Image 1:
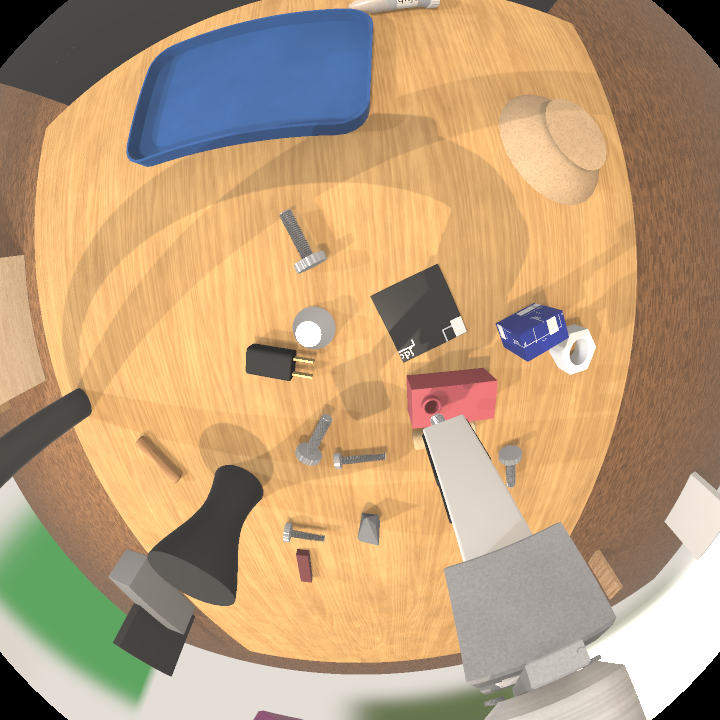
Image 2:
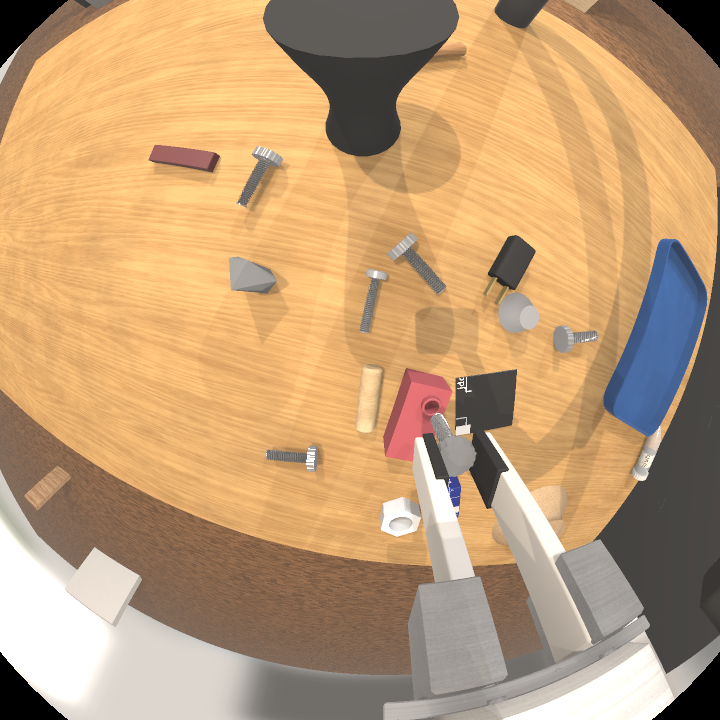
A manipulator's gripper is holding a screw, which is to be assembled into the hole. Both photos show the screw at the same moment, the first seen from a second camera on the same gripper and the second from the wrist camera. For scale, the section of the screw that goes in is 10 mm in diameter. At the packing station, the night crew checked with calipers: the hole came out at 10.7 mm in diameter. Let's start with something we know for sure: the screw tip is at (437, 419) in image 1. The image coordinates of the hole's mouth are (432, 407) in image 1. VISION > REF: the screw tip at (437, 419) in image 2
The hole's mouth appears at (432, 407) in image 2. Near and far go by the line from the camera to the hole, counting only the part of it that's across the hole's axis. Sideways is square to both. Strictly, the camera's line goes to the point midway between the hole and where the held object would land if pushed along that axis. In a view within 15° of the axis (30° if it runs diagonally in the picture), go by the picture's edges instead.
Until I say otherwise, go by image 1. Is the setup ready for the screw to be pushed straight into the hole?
Yes. It's lined up and straight, so guide it straight in.
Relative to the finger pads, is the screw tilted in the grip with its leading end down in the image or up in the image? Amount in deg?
Hard to tell from this view: somewhere between 38° up and 11° down. I'd look again from closer, or from another side.
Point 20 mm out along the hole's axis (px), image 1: (438, 420)
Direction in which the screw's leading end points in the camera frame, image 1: [0.02, -0.30, 0.95]
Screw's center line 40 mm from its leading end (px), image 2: (452, 453)
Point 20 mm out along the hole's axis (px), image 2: (438, 421)
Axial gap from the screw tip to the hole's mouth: 1.79 cm
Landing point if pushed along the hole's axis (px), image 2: (432, 407)
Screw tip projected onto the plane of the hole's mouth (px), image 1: (431, 407)
